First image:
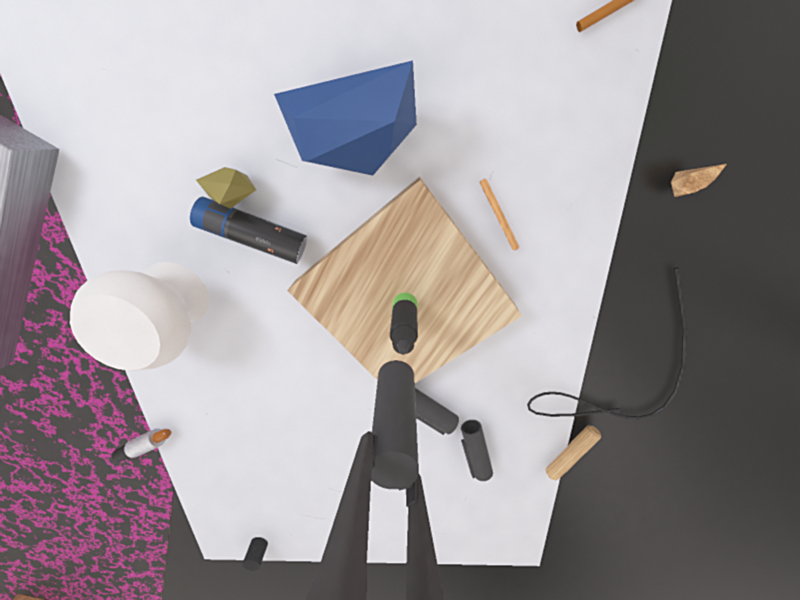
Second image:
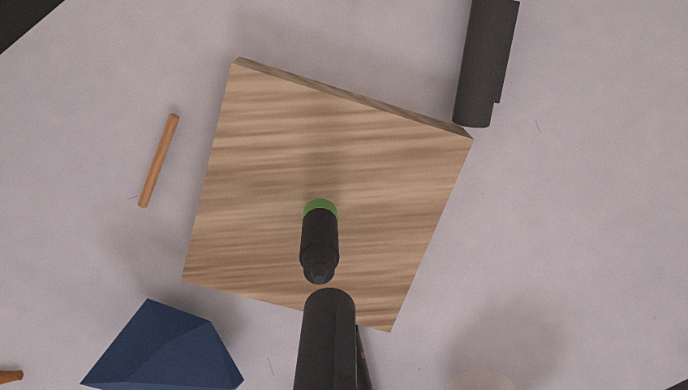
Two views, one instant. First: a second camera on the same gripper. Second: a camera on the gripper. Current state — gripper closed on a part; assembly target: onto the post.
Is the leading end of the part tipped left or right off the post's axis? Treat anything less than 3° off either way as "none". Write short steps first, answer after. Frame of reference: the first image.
Leading end at (396, 375)
50 mm back along its center line: (393, 454)
If it were straight, that would be at (390, 458)
The difference has a component of 2.9 px right
At about 2.72 px/mm, that's 2.9 / 2.72 = 1.1 mm
Its back end leans asin(1.1 / 50) = 1° that way, so its leading end points left
Final answer: none
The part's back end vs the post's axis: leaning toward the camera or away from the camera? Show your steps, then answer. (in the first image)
If it were straight, the part would be seen about 37° from end-on
It's seen about 35° from end-on
Its back end leans 37 - 35 = 2° toward the camera, so its leading end points away from the camera
Final answer: Toward
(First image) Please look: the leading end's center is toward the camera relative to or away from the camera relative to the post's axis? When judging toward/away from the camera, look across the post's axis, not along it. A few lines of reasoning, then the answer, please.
The first image: leading end at (396, 375), post at (403, 351)
The second image: leading end at (329, 308), post at (318, 280)
Let g be the gap along the axis, d the offset away from the first image's camera, and s the offset to the right in the first image
s ≈ -2.9 mm
In the first image it looks 11.8 mm out along the axis: 0.55 g + 0.84 d + 0.01 s = 11.8
In the second image it looks 9.8 mm out along the axis: 0.54 g - 0.45 d - 0.71 s = 9.8
Solving: g = 16.9 mm, d = 3.0 mm
Final answer: Away
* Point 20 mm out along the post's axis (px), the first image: (402, 374)
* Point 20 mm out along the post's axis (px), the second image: (318, 311)
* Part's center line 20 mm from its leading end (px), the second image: (327, 346)
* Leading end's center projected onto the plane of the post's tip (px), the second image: (329, 282)
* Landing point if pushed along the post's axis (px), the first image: (397, 355)
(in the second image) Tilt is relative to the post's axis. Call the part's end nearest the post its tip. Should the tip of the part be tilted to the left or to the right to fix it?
The tip should be tilted to the left.
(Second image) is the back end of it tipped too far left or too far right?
left
